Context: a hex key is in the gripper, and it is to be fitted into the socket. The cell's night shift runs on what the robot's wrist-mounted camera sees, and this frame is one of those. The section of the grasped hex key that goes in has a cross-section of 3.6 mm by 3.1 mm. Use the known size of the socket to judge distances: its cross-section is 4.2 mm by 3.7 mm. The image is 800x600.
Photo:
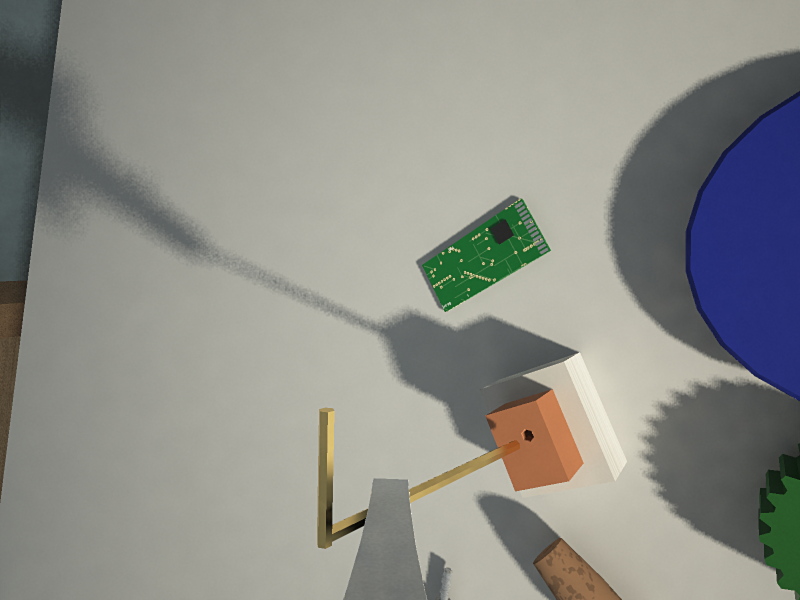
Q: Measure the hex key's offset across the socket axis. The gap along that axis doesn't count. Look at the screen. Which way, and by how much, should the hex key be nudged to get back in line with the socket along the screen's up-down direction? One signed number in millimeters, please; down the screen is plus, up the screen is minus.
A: -2.2 mm
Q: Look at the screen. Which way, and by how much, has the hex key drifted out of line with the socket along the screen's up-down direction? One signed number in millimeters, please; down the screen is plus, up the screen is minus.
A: +2.2 mm
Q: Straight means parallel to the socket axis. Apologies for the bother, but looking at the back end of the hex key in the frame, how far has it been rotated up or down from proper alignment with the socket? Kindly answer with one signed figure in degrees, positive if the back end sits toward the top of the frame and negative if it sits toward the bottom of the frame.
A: +2°
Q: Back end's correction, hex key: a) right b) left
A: a
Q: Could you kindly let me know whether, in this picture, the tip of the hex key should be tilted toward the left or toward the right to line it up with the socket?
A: The tip should be tilted toward the left.
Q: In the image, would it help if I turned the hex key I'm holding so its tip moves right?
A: No
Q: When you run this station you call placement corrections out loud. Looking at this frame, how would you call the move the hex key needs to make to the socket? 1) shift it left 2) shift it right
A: 2
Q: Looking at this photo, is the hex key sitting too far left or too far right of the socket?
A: It's sitting too far left.
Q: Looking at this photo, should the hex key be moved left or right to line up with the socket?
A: It should be moved right.
